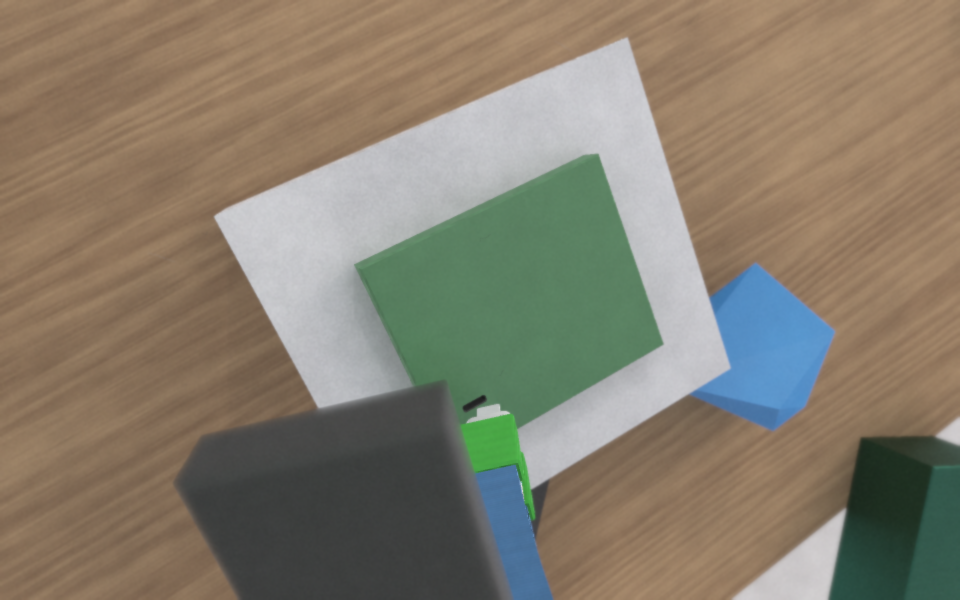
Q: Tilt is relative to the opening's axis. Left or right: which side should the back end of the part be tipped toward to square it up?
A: Right
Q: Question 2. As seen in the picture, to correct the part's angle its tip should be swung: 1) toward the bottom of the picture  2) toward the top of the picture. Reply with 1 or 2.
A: 1
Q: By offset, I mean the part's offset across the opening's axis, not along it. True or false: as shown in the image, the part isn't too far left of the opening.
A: True
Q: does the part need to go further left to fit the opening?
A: yes
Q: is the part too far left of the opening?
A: no
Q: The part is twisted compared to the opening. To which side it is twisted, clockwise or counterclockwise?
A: Clockwise
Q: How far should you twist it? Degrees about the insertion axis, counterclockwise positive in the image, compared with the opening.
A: +7
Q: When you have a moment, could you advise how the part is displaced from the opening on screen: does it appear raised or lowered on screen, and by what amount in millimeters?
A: Raised, 1.0 mm
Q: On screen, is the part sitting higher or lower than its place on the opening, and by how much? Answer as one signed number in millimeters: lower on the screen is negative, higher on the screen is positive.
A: +1.0 mm
